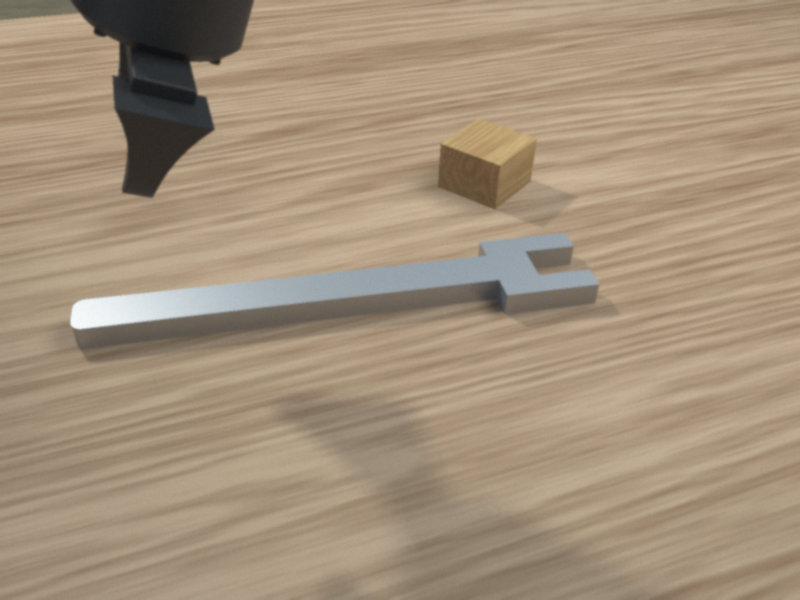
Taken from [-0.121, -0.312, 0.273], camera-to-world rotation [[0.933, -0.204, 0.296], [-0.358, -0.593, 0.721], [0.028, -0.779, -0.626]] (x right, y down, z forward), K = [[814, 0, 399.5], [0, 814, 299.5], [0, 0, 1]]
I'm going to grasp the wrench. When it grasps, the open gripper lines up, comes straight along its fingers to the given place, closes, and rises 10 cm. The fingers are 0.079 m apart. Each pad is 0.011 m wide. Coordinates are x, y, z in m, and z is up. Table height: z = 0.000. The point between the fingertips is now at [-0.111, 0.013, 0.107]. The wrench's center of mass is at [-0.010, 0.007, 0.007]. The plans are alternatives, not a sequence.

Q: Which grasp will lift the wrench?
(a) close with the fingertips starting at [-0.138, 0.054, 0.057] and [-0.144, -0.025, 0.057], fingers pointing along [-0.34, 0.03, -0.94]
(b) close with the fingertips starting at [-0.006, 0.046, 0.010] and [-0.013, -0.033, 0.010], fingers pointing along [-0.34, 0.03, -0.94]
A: (b)

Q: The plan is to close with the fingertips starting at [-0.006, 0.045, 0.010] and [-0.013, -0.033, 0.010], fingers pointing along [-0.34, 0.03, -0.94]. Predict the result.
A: It's held firmly, and lifts cleanly.

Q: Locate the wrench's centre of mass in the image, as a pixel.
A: [365, 291]

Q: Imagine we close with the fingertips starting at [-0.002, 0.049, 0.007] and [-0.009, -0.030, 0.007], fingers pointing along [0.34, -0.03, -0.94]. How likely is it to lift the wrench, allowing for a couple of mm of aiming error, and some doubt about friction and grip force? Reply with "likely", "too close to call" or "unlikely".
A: likely
